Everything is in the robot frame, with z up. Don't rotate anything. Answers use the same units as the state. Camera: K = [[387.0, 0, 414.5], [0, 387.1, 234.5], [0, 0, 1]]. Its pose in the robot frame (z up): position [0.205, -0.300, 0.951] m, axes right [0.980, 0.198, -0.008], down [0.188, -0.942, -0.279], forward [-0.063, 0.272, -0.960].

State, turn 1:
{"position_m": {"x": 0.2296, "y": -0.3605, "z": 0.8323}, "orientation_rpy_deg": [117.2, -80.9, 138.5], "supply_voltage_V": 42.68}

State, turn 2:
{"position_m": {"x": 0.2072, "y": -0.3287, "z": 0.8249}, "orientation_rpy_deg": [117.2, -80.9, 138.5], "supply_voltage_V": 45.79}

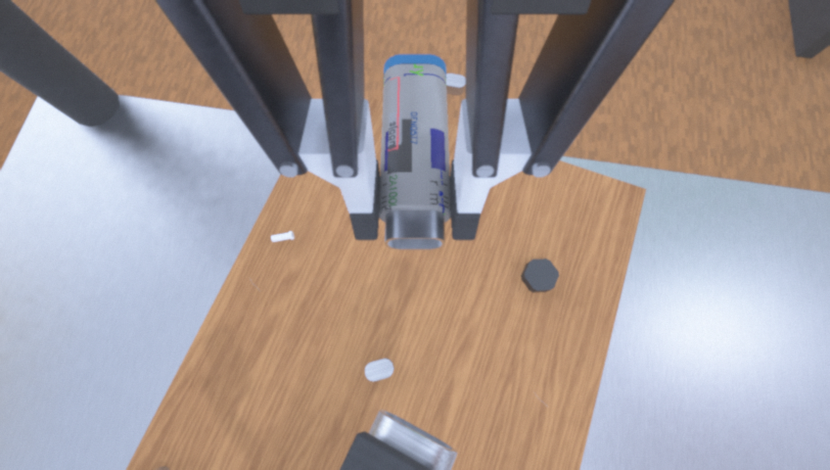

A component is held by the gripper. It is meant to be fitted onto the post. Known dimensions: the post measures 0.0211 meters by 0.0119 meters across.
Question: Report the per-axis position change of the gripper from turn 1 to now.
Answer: {"x": -0.0224, "y": 0.0318, "z": -0.0074}
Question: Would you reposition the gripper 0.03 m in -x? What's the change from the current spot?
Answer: {"x": -0.0300, "y": 0.0000, "z": 0.0000}
